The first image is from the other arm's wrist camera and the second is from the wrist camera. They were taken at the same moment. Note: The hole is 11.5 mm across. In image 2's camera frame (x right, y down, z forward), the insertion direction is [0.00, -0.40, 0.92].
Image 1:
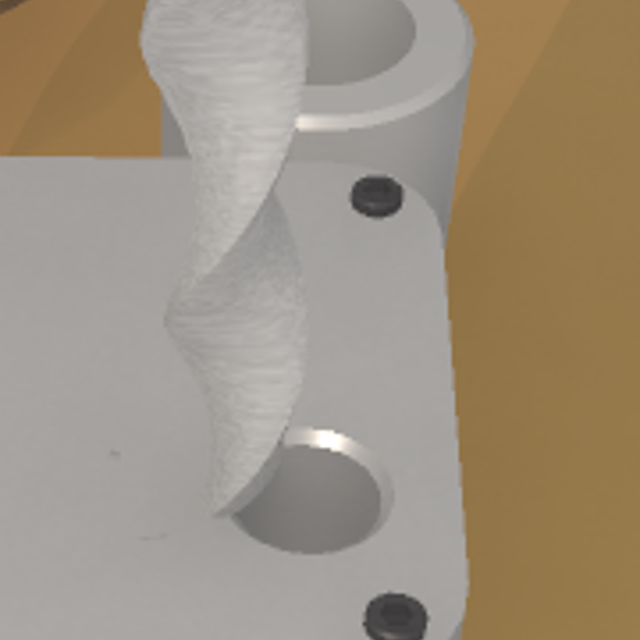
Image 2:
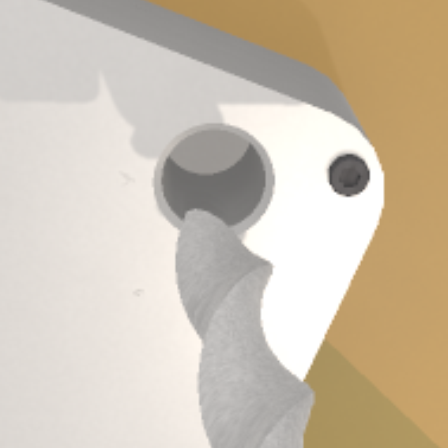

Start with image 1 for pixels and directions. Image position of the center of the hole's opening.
[306, 489]
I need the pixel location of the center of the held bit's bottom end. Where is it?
[243, 470]
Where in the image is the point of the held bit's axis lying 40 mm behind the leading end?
[224, 66]
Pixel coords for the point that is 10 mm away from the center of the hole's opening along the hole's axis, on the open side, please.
[315, 397]
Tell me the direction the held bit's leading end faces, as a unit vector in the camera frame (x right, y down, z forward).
[0.14, 0.61, 0.78]
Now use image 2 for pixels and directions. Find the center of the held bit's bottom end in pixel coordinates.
[216, 243]
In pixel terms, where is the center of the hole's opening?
[213, 182]
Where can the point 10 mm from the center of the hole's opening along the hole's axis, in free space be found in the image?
[217, 210]
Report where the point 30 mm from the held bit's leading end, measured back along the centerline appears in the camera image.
[252, 382]
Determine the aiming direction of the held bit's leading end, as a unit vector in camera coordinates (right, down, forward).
[-0.07, -0.48, 0.87]
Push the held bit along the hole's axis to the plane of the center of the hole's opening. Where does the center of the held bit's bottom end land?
[215, 230]
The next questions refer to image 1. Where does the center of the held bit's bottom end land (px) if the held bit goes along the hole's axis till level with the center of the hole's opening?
[240, 508]
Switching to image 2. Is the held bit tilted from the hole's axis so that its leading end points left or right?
Left
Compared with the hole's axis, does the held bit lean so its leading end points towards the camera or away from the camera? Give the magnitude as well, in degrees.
Towards, 6 degrees
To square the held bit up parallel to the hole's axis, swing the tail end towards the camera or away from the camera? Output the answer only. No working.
Towards
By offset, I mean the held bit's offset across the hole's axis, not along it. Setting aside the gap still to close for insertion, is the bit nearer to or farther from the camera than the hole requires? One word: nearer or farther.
farther
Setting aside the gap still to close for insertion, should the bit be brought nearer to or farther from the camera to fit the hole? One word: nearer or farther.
nearer
